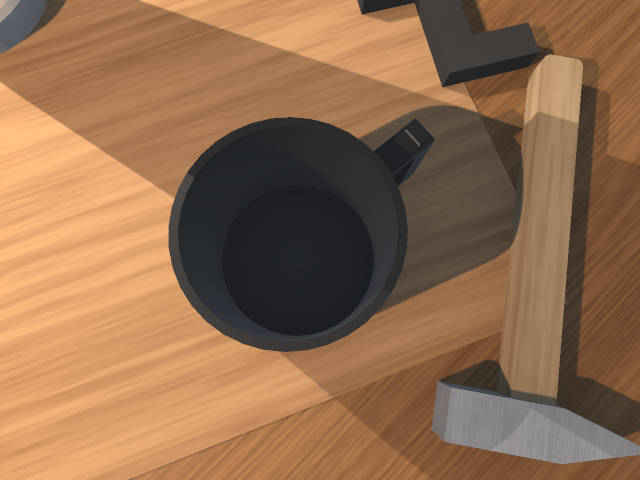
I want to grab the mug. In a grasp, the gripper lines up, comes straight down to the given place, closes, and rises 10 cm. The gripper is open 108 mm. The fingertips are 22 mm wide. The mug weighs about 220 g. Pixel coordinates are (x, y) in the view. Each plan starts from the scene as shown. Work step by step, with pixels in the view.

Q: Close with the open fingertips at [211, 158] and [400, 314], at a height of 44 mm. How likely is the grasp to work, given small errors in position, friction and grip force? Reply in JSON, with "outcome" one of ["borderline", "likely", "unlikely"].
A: Way in: clear.
The fingers overlap it by 34 mm from their tips.
Width at the pads: 86 mm
Once gripped, the pads press on it head-on.
Weight: about 220 g
Center of mass: [304, 241], 3 mm horizontally from the middle of where it's gripped
The pads can hold that.
Answer: {"outcome": "likely"}

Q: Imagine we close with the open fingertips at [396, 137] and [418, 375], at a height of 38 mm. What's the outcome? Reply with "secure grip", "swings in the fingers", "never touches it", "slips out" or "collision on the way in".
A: Way in: clear.
The fingers overlap it by 40 mm from their tips.
Width at the pads: 27 mm
Once gripped, the pads press on it head-on.
Weight: about 220 g
Center of mass: [304, 241], 44 mm horizontally from the middle of where it's gripped
The pads can hold that.
Answer: secure grip

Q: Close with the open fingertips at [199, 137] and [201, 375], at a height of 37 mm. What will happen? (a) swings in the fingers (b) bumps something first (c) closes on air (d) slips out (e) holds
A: Way in: clear.
The fingers overlap it by 41 mm from their tips.
They meet a corner or a slope.
That's too steep for friction to hold.
Answer: d

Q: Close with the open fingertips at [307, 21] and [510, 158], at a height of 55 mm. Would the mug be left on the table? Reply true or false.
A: Way in: clear.
Between the pads: nothing. They close 3 mm to the side of it.
Answer: true

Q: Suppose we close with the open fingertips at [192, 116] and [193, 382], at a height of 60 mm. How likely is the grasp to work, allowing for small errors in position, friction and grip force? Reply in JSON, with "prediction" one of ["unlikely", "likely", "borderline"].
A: Way in: clear.
The fingers overlap it by 18 mm from their tips.
They meet a corner or a slope.
That's too steep for friction to hold.
Answer: {"prediction": "unlikely"}
